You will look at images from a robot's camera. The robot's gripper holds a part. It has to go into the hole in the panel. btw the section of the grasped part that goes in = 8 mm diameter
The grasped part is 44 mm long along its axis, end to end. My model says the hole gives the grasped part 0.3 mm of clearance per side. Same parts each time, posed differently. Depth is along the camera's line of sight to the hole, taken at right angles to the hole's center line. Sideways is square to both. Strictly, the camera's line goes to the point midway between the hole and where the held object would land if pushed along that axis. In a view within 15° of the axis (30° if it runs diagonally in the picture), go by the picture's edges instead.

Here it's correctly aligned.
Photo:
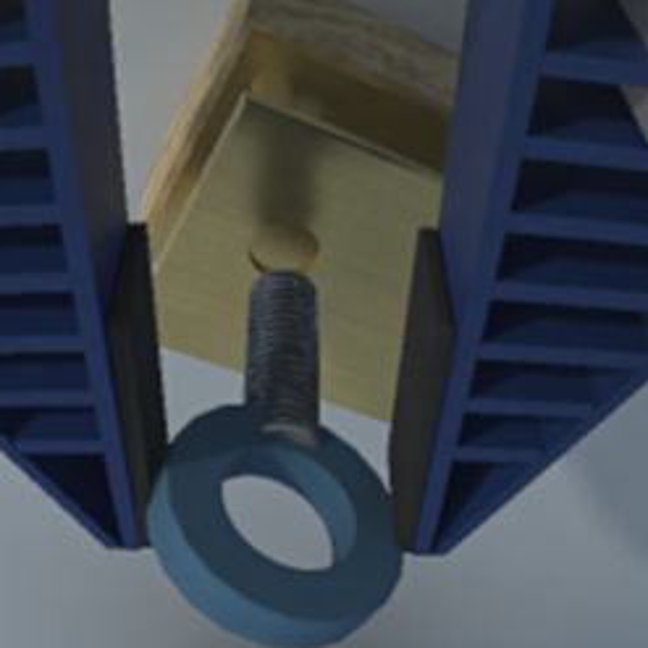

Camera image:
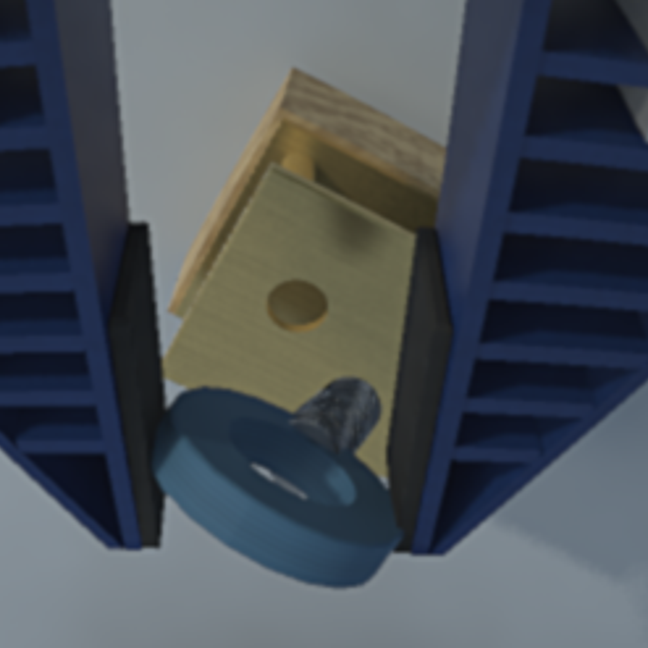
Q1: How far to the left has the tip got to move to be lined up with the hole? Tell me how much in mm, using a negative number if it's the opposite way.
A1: +8.1
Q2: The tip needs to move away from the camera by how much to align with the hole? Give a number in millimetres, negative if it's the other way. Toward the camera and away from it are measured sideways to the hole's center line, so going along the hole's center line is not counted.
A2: -0.2
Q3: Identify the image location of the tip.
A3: x=350, y=406

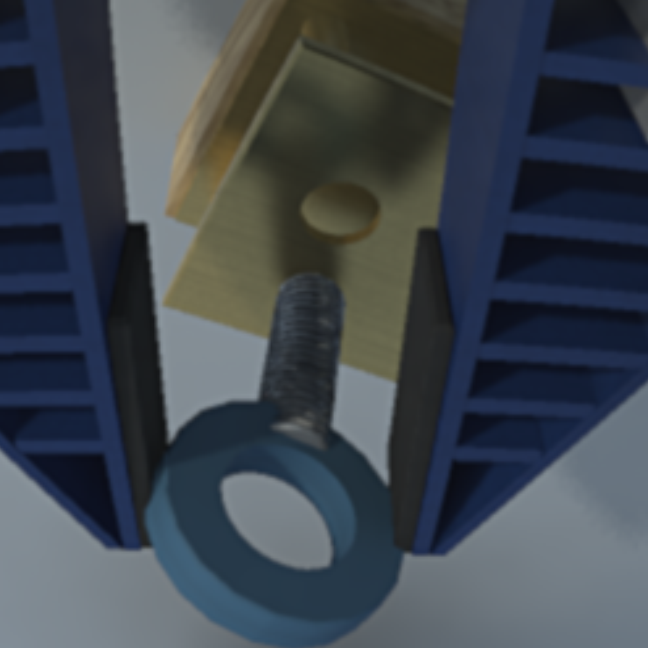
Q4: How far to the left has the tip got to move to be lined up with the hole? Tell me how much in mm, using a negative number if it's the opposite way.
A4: -3.5
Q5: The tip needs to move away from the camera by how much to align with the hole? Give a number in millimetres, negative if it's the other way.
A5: -10.7
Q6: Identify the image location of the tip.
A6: x=311, y=299

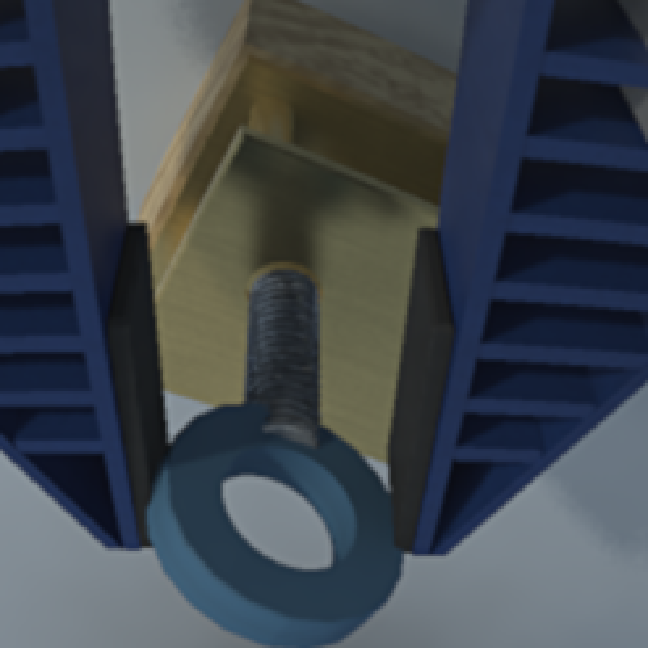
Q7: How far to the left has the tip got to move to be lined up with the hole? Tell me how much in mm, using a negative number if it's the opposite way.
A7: 0.0
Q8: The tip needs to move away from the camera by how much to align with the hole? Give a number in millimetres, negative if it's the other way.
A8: -0.1
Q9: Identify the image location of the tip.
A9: x=284, y=294

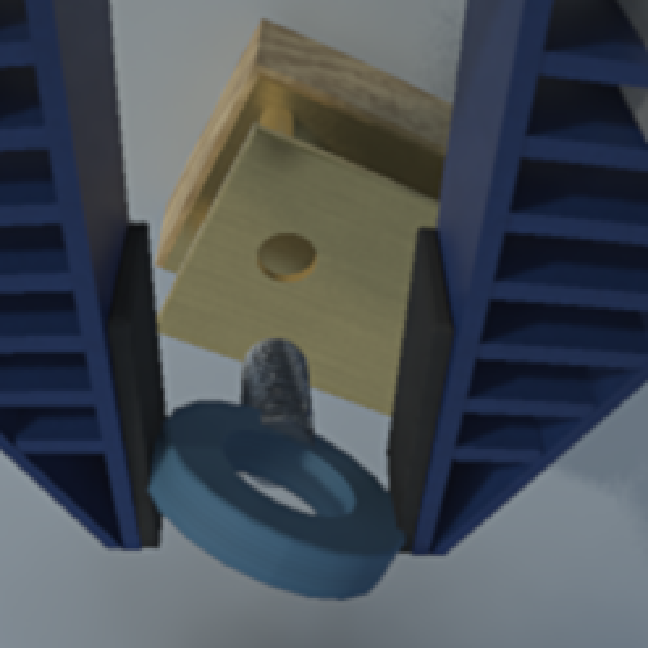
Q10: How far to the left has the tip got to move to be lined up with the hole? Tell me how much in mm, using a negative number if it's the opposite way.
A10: -1.2
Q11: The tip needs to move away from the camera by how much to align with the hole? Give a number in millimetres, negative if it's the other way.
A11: +2.8
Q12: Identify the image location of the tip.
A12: x=275, y=367

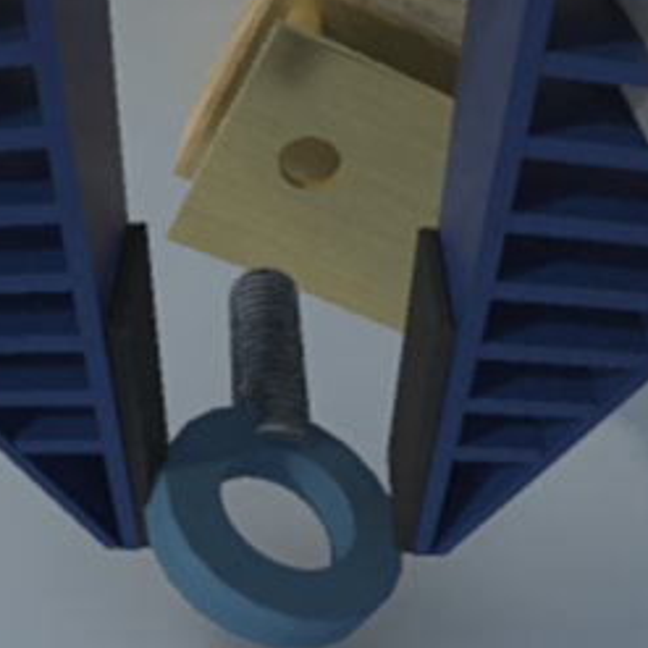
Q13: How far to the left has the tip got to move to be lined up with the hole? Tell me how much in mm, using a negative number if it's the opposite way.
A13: -4.2
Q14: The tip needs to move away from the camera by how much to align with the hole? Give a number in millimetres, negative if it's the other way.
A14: +0.2
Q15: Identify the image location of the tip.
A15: x=263, y=292

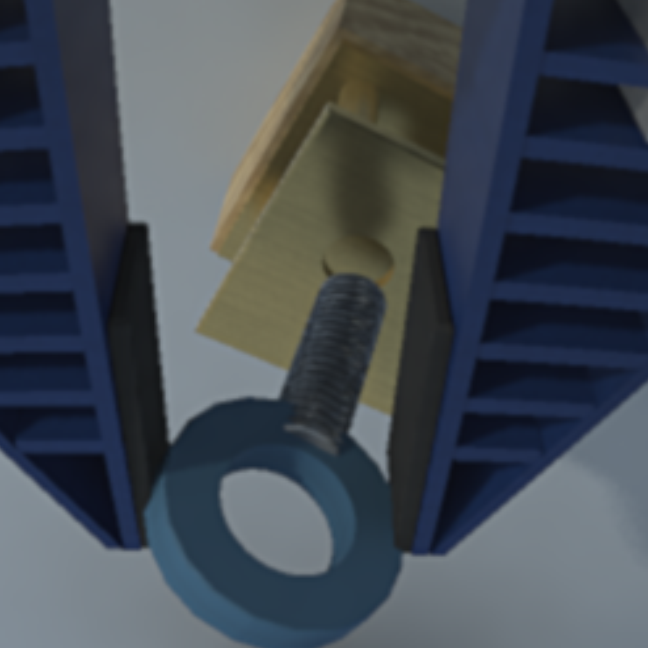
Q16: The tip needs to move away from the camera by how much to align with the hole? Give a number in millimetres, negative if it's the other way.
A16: +1.3
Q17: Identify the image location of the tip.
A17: x=353, y=298

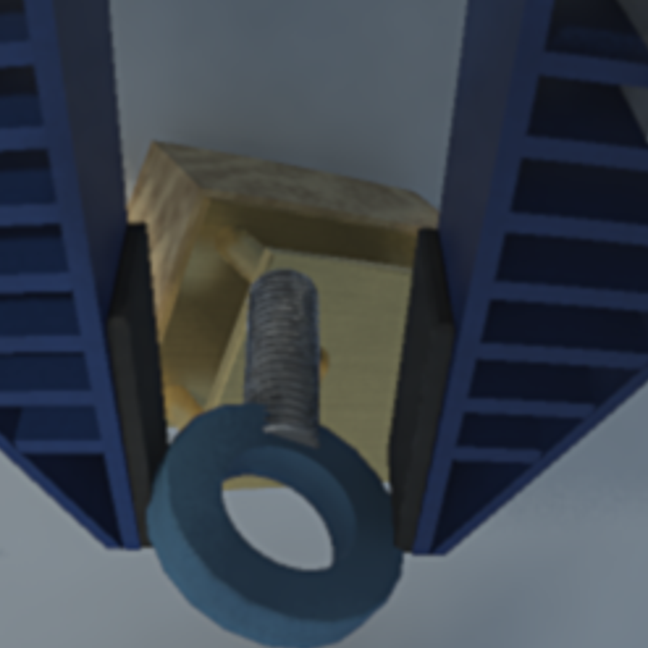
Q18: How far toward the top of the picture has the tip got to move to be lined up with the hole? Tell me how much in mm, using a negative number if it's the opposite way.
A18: -5.3
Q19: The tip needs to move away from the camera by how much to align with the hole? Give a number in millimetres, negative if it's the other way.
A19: +25.6
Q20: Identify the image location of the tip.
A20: x=283, y=294
